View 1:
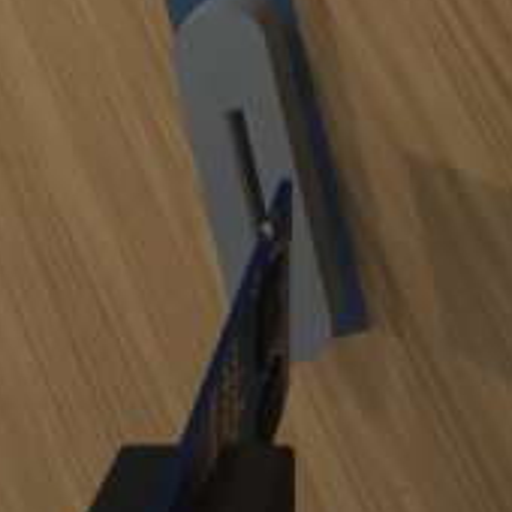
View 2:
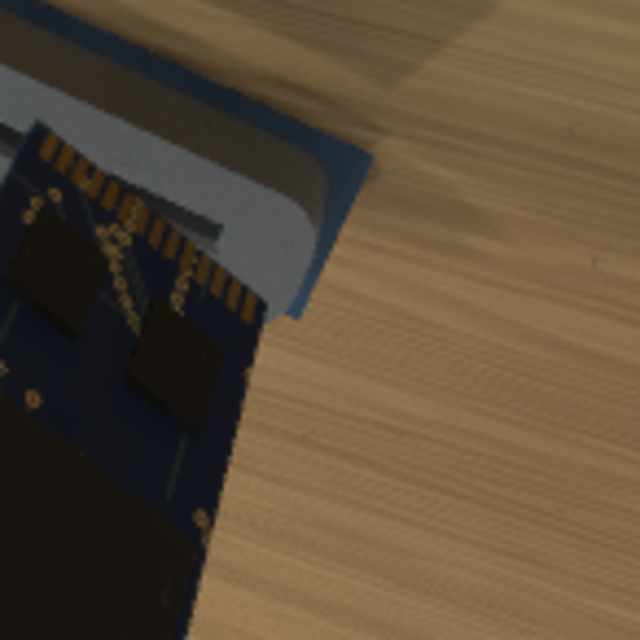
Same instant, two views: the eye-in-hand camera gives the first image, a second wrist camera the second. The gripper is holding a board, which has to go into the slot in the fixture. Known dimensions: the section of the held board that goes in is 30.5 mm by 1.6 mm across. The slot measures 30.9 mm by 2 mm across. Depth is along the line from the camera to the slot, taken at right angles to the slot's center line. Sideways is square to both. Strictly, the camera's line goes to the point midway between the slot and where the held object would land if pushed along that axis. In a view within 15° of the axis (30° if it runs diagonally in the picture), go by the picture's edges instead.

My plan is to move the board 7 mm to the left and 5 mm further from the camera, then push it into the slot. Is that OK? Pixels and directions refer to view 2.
No. Swing the board's back end 4 degrees further from the camera, pivoting on its tip. Twist it 13 degrees anticlockwise, as seen from its back end. Then make that move, and push it straight in.

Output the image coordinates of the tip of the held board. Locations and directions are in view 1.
(286,280)

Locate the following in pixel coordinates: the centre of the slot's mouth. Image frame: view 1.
(257,207)

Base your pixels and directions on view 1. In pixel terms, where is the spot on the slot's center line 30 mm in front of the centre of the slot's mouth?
(174,373)

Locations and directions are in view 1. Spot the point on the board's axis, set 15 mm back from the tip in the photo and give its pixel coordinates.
(258,364)

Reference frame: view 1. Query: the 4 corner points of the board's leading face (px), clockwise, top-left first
(281,178), (291,177), (291,382), (280,383)

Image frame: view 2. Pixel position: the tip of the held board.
(148,215)

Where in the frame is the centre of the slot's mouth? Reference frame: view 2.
(90,179)

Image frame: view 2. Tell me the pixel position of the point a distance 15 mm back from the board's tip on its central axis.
(103,333)

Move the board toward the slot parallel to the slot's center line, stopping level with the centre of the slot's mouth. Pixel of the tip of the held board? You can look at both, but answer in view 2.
(170,160)

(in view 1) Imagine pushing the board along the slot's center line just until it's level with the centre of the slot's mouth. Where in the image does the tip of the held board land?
(301,242)

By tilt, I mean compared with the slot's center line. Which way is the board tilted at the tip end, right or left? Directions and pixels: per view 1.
Left

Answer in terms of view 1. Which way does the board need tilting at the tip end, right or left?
Right
